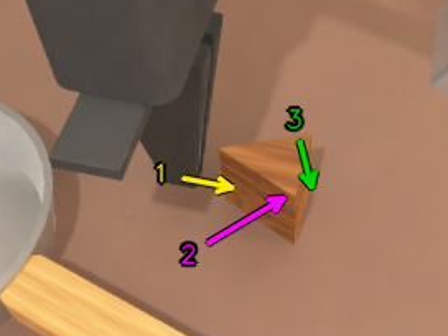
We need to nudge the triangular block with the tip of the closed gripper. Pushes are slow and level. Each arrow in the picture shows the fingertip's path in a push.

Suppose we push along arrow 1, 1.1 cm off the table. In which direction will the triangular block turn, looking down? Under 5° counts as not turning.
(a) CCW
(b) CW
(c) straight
c
